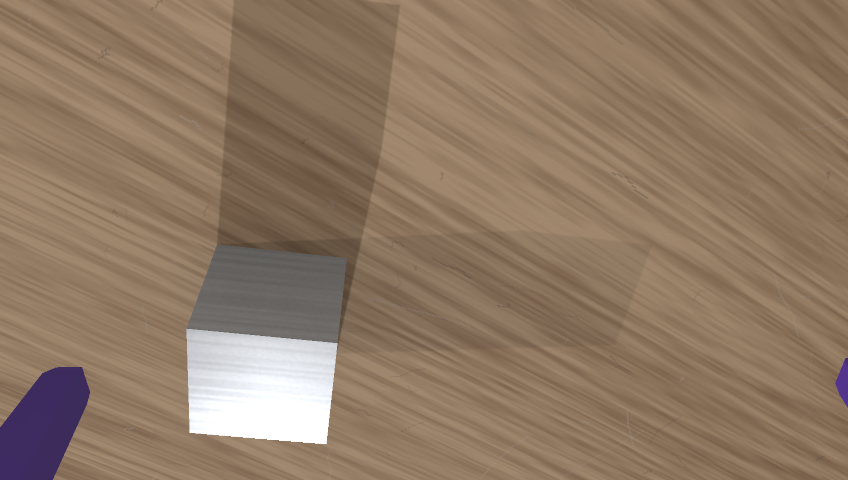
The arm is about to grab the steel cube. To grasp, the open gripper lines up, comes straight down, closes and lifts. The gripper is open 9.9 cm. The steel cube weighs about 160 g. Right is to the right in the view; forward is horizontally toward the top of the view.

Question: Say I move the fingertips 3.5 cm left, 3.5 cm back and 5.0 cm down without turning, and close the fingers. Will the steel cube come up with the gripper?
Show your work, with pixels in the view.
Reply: Open fingertips: (41, 336) and (513, 331)
Their height above the table: 1.1 cm
Way in: clear.
The fingers overlap it by 1.7 cm from their tips.
Width at the pads: 2.7 cm
Once gripped, the pads press on it about 5° from head-on.
Weight: about 160 g
Center of mass: (270, 342), 0.0 cm horizontally from the middle of where it's gripped
The pads can hold that.
Answer: Yes.
